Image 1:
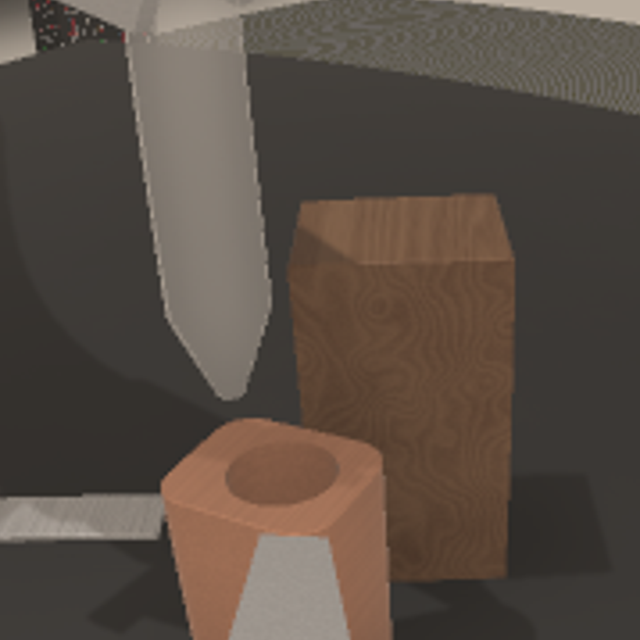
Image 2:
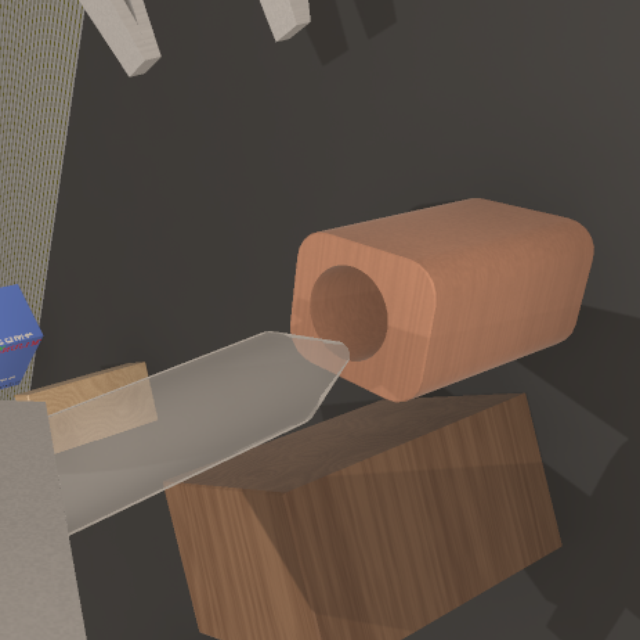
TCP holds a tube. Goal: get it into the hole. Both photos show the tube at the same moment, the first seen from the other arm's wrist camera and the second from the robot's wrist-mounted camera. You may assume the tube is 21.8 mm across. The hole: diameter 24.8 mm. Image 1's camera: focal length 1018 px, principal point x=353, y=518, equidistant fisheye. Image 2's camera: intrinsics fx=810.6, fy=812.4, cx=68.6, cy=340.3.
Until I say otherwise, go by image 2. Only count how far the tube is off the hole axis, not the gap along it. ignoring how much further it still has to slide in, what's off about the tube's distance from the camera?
it's too close
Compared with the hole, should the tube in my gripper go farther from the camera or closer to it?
It should go farther from the camera.
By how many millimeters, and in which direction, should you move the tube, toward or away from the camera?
9.1 mm away from the camera
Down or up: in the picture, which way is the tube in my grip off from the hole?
down
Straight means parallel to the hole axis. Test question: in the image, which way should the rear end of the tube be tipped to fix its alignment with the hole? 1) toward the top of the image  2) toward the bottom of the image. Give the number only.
1
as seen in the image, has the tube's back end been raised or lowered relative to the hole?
it's been lowered.
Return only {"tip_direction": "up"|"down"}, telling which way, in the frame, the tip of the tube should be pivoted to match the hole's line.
{"tip_direction": "down"}
